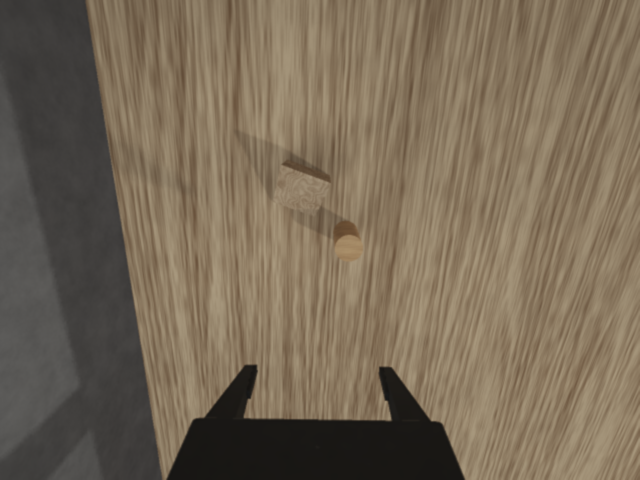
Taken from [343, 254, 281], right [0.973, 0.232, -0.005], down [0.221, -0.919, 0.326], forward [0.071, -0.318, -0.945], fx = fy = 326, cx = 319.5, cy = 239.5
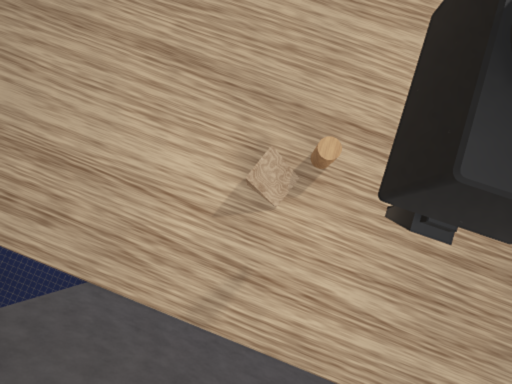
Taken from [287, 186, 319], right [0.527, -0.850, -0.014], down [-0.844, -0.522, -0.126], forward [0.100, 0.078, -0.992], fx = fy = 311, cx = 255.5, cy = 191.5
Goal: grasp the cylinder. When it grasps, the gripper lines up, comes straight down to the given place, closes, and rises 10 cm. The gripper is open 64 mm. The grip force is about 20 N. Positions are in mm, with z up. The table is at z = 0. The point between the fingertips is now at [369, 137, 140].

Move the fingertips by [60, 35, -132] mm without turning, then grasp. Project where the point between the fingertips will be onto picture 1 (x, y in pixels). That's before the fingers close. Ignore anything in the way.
[393, 247]

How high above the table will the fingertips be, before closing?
7 mm

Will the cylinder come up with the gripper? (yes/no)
no

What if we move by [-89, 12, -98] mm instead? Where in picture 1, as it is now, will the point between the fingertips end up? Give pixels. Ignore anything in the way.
[211, 247]

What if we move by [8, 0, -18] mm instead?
[331, 349]
